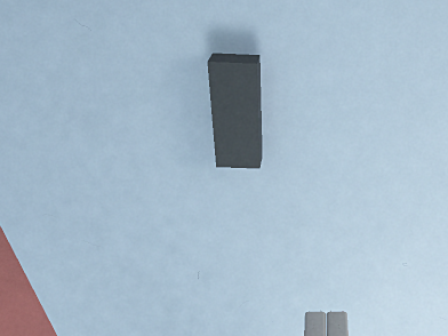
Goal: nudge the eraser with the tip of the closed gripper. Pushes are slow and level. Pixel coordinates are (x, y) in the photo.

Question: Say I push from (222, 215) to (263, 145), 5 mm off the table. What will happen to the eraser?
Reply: It slides, and turns counterclockwise by about 15° (seen from above).
